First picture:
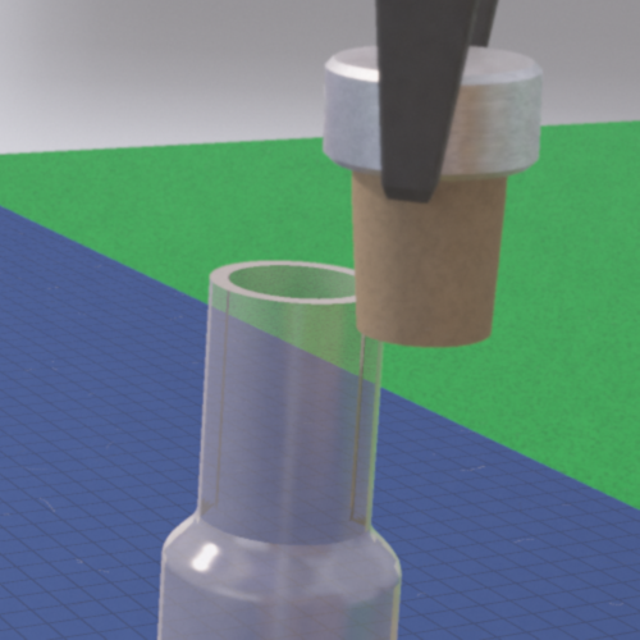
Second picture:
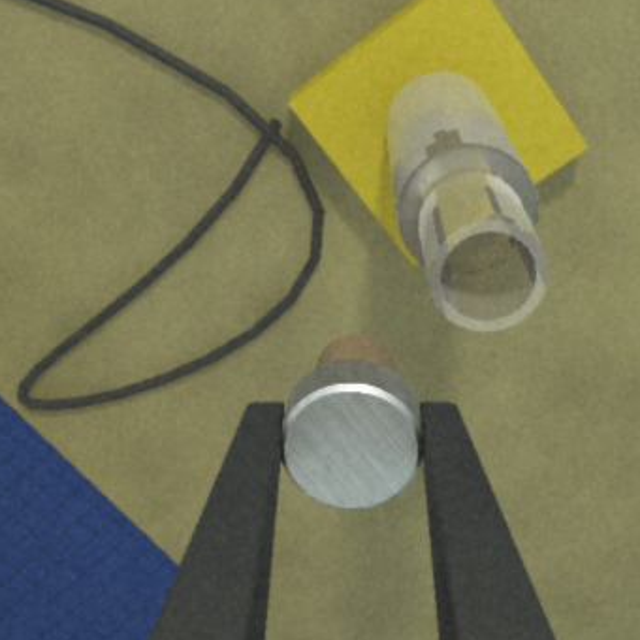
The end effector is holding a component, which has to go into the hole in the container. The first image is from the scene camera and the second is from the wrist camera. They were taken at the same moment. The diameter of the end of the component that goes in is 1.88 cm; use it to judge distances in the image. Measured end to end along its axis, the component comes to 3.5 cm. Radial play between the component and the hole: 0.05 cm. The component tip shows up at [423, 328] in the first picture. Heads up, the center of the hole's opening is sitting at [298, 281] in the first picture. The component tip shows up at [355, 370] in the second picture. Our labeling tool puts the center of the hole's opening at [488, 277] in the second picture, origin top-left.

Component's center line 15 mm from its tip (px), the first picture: [427, 213]
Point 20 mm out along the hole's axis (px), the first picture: [306, 142]
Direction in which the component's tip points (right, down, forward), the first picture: [0.01, 0.98, 0.20]
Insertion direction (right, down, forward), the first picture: [-0.03, 0.98, 0.18]
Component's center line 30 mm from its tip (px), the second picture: [351, 438]
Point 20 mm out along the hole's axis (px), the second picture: [500, 316]
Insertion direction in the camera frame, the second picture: [0.00, -0.42, 0.91]
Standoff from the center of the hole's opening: 2.3 mm
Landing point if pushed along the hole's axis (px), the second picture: [355, 366]
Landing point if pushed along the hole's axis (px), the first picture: [422, 346]
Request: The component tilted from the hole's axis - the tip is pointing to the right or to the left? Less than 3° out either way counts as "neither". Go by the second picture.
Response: neither
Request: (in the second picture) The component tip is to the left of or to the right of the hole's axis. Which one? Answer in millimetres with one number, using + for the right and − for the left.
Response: -30.2
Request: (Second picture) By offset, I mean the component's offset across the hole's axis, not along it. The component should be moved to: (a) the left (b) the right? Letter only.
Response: b
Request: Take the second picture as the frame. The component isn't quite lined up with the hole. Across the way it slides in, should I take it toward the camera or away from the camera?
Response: toward
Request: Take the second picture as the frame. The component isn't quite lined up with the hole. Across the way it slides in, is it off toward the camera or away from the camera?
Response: away
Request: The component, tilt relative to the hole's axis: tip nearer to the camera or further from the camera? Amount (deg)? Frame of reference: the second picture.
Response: Further, 2°
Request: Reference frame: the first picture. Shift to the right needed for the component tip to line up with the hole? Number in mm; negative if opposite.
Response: -16.9
